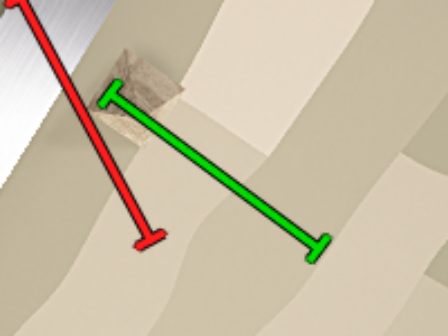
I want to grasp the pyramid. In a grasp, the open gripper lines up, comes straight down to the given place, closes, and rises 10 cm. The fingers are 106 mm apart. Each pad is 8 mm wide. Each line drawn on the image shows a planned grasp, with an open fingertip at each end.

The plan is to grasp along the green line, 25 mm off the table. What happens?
It's held firmly, and lifts cleanly.
